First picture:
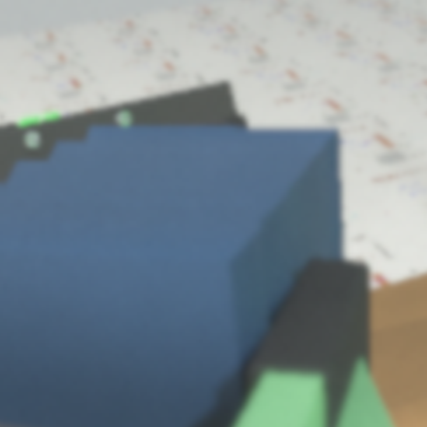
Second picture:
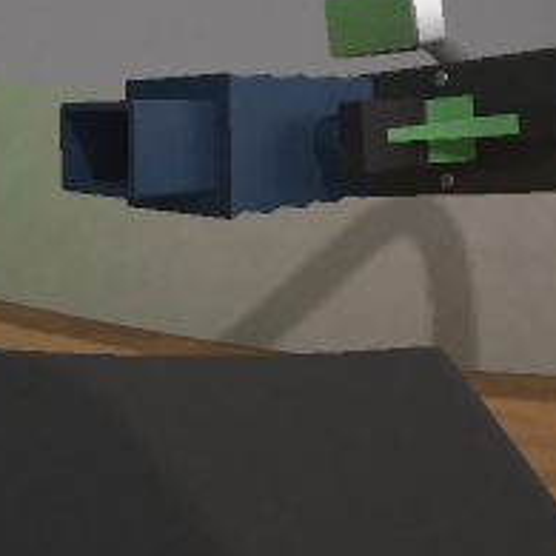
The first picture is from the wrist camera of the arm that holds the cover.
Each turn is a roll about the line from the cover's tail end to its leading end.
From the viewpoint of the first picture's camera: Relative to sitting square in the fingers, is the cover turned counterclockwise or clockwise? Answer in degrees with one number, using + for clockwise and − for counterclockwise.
-2
